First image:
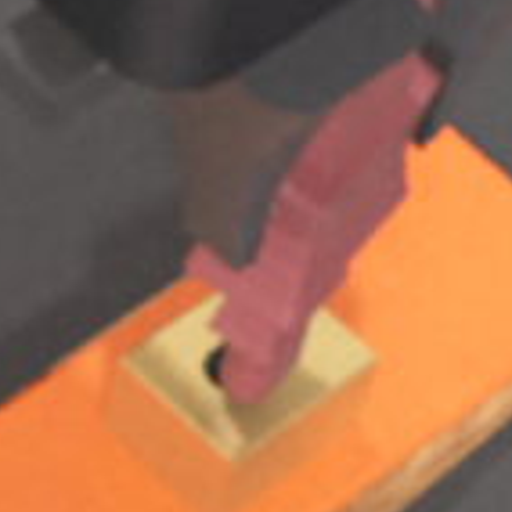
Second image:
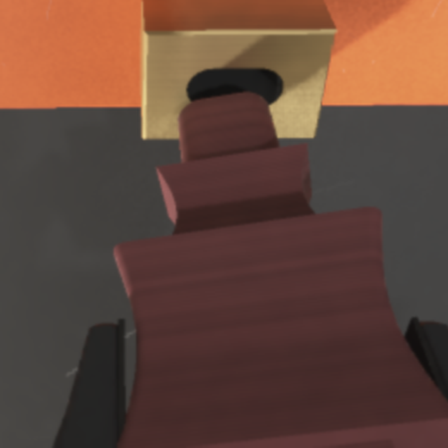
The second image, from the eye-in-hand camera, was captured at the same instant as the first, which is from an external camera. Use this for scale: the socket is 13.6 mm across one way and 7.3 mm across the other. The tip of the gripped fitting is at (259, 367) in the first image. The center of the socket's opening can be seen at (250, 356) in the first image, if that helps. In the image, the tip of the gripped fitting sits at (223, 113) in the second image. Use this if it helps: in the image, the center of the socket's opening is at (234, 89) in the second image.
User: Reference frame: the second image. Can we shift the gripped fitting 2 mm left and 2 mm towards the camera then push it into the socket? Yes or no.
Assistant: No. That move goes the wrong way. Roll the gripped fitting 12° clockwise, as seen from its tail end. Shift the gripped fitting 2 mm right and 2 mm towards the camera. Then slide it straight in.
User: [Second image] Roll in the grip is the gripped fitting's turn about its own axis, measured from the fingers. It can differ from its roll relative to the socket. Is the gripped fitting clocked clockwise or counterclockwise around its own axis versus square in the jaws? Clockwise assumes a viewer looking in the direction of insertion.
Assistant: Counterclockwise
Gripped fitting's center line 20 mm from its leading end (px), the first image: (288, 262)
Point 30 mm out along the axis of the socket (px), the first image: (297, 198)
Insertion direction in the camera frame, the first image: [-0.15, 0.68, 0.72]
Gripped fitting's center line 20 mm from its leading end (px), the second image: (243, 225)
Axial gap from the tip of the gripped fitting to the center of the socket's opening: 2 mm
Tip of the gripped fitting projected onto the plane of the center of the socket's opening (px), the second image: (221, 104)
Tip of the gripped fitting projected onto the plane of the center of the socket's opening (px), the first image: (256, 378)
